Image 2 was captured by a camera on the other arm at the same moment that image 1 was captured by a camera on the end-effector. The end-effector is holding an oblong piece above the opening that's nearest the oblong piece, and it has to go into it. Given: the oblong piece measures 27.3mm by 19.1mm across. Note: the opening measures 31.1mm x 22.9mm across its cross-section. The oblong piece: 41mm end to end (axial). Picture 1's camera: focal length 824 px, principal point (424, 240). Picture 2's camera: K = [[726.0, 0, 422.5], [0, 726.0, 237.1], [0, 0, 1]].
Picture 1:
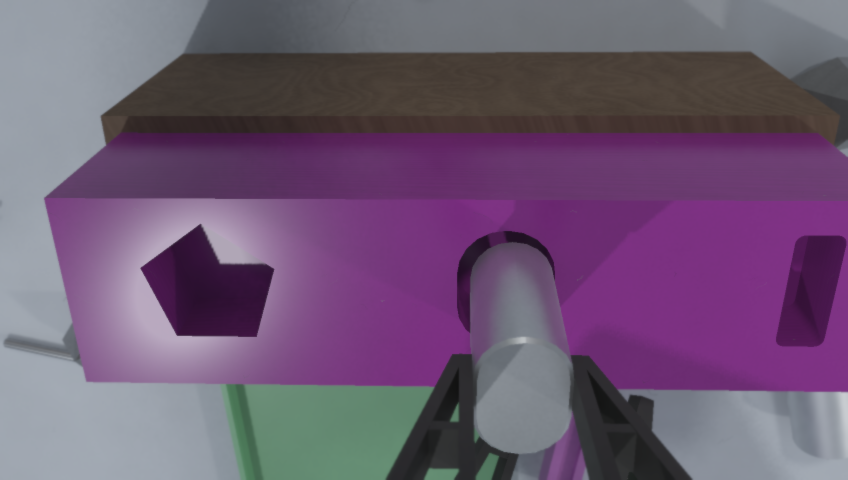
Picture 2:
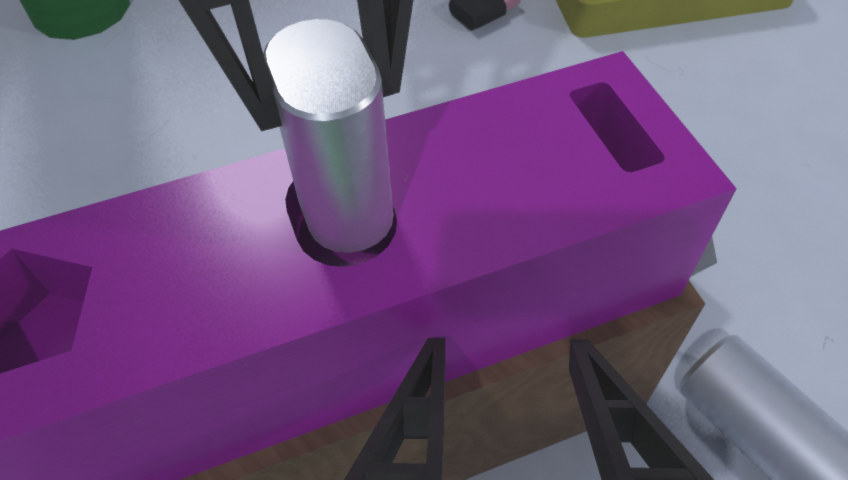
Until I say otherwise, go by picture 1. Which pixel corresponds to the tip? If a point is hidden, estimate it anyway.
(510, 292)

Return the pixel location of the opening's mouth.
(505, 290)

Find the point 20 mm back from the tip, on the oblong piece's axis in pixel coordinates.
(515, 338)

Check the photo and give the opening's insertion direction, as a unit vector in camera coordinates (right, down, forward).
[0.04, -0.43, 0.90]

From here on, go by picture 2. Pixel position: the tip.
(345, 205)

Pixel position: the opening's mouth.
(340, 210)

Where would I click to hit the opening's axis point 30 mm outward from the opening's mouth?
(323, 115)

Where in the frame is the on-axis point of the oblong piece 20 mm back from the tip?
(334, 145)

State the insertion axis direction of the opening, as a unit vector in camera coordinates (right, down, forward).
[0.02, 0.58, 0.82]

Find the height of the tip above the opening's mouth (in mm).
1.1

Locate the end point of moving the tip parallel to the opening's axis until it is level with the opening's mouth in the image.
(345, 208)

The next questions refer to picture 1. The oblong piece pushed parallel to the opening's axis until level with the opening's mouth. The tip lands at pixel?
(510, 290)

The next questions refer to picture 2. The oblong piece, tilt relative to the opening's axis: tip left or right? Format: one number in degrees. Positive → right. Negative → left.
0
